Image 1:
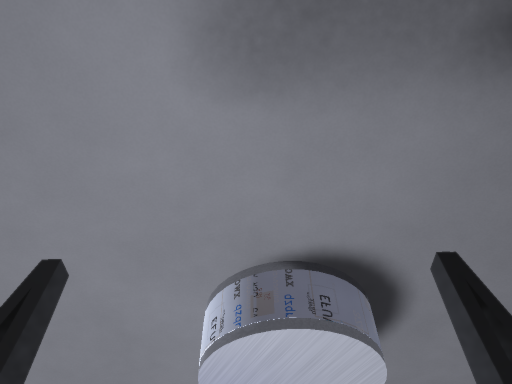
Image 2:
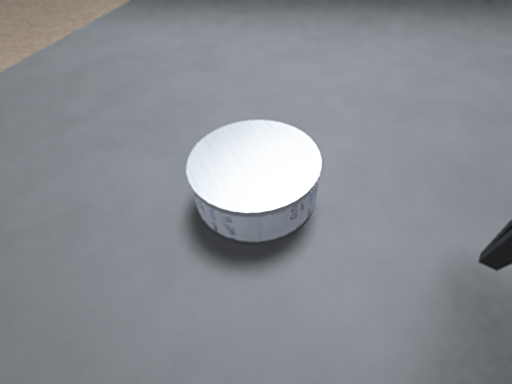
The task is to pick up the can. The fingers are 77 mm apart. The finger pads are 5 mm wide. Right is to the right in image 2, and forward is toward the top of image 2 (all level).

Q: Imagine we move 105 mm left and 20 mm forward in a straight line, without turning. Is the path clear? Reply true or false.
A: true
